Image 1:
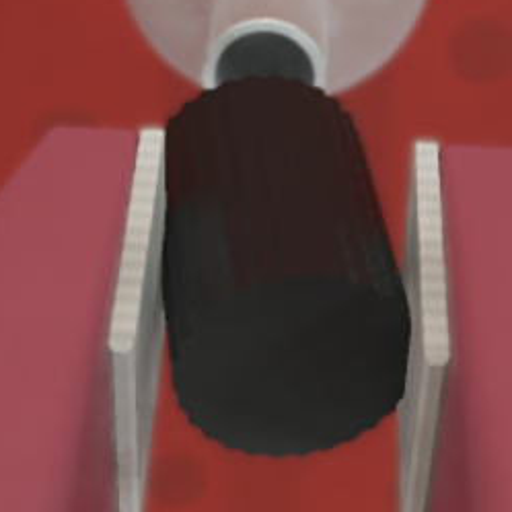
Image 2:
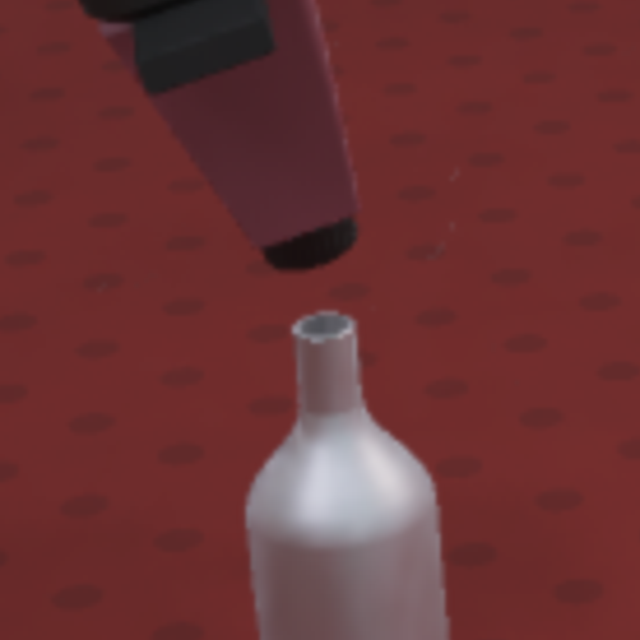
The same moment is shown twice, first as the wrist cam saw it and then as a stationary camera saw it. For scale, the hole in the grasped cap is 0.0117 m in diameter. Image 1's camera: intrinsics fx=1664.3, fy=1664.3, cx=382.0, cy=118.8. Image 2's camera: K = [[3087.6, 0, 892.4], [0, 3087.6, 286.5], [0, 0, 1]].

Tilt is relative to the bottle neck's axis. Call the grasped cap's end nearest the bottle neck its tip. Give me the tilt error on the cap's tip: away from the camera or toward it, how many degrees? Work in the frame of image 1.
Toward the camera, 11°

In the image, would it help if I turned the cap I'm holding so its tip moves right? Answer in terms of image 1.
Yes

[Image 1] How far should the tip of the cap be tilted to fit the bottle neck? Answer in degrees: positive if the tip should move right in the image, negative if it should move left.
+10°

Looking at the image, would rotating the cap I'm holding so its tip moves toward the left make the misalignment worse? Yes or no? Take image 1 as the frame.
Yes

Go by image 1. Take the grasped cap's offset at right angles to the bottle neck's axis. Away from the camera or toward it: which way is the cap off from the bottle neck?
away

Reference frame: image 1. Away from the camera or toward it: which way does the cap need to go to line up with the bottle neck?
toward

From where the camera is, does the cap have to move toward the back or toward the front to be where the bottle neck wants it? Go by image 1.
front
